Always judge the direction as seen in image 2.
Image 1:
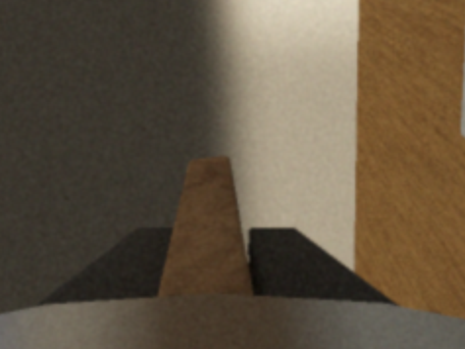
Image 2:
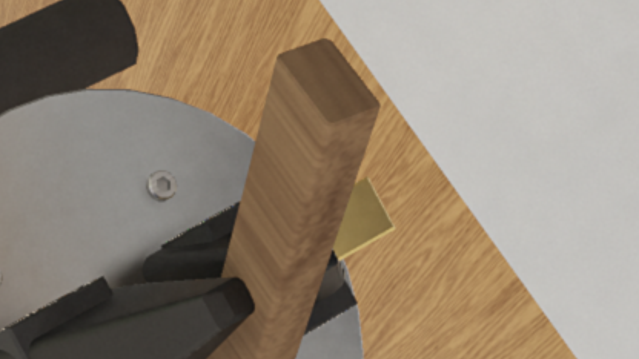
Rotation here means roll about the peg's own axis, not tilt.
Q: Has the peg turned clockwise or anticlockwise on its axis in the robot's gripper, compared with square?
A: Clockwise

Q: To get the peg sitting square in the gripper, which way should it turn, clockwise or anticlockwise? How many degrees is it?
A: Anticlockwise, 8 degrees
